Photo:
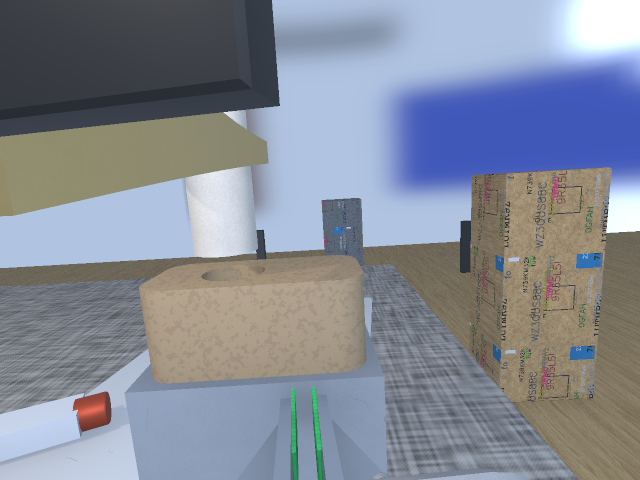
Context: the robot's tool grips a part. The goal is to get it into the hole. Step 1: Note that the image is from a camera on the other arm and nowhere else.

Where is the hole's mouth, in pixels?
(233, 272)
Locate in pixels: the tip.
(226, 250)
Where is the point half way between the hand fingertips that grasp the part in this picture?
(230, 155)
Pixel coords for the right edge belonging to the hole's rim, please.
(264, 268)
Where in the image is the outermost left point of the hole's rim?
(201, 276)
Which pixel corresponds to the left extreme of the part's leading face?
(194, 254)
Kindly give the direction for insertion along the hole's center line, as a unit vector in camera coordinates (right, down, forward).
[0.06, 0.98, 0.17]
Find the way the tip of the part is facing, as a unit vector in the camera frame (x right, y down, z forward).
[0.06, 0.98, 0.17]
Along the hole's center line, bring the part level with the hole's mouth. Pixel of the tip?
(229, 272)
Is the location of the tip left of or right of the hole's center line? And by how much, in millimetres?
2.0 mm left
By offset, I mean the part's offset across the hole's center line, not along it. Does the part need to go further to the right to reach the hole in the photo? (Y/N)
Y
